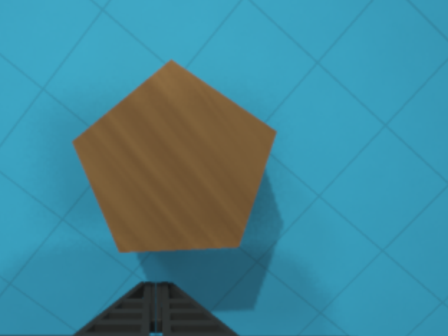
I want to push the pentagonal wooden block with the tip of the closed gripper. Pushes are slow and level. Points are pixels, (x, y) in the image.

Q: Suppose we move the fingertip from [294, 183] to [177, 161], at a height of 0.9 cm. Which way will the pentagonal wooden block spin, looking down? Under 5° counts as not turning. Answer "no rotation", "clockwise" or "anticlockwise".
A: no rotation
